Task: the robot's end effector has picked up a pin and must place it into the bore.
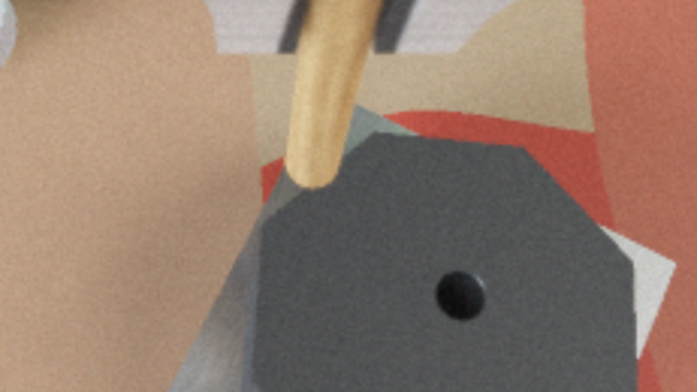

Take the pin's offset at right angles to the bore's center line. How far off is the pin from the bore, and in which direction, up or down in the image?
9 mm up
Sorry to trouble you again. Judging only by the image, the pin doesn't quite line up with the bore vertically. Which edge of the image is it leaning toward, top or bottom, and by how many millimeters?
Top, 9 mm
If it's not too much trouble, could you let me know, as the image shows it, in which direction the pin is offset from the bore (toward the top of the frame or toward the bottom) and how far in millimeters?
Toward the top of the frame, 9 mm
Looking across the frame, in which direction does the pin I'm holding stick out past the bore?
To the left.
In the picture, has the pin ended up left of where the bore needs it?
Yes
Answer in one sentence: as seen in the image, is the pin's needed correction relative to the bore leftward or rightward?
Its needed correction is rightward.
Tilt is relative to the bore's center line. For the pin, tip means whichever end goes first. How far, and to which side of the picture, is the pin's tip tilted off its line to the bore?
3.9° to the right
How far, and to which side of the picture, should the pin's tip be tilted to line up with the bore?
3.9° to the left
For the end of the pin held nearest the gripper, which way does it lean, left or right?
left
